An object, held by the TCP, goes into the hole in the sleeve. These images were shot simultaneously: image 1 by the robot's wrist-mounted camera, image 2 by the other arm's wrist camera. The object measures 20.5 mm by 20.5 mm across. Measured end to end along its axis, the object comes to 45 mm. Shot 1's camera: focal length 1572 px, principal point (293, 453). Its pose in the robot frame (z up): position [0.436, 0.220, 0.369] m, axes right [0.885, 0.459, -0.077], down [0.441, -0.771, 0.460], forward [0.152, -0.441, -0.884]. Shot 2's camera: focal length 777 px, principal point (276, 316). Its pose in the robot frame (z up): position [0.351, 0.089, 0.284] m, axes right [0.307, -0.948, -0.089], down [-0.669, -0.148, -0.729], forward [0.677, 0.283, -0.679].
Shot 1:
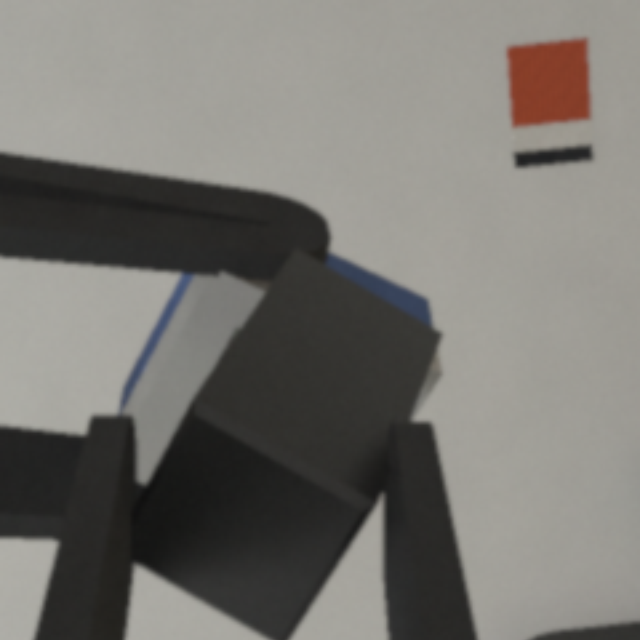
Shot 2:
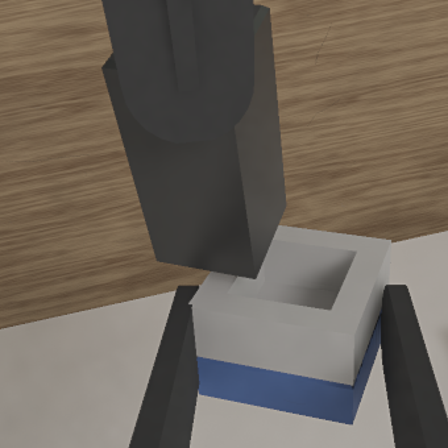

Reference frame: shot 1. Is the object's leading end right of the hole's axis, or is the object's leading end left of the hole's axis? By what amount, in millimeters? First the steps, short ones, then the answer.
Tip at (332, 354), hole at (272, 422)
Gap along the axis ≈ 5.5 mm
Pushed straight in, it lands at (331, 334)
Its miss has a component of 60.8 px right
Scale that way ≈ 7.77 px/mm
Offset = 60.8 / 7.77 = 7.8 mm
=> Right, 7.8 mm
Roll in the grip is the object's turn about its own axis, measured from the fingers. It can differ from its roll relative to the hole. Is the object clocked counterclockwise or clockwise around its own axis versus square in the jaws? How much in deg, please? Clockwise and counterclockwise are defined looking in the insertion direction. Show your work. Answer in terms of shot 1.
Across its tip, its midline runs from (267, 316) to (397, 391)
Square in the fingers, that would run from (259, 345) to (406, 362)
So it's rolled about 26° clockwise
=> Clockwise, 26°
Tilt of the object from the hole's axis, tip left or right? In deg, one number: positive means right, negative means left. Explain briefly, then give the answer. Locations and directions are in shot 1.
Tip at (332, 354)
30 mm back along its center line: (274, 462)
If it were straight, that would be at (340, 482)
The difference has a component of 64.9 px left
At about 9.33 px/mm, that's 64.9 / 9.33 = 7.0 mm
Its back end leans asin(7.0 / 30) = 13° that way, so its tip points right
=> 13
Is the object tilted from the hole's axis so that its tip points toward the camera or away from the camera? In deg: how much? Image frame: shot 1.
Away, 4°
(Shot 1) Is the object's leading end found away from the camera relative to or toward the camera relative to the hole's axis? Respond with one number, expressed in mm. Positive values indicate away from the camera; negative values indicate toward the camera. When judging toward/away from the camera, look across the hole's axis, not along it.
-12.7
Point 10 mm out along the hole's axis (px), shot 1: (272, 461)
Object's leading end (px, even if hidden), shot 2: (223, 236)
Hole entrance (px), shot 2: (294, 271)
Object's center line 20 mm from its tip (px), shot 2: (209, 158)
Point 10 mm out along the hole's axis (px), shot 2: (292, 228)
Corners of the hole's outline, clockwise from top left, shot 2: (261, 238), (357, 251), (330, 310), (226, 293)
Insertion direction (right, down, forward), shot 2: [0.04, 0.79, 0.61]
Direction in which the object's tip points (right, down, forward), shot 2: [0.07, 0.62, 0.78]
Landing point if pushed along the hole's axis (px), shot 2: (226, 259)
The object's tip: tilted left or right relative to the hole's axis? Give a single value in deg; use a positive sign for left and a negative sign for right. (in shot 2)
-2
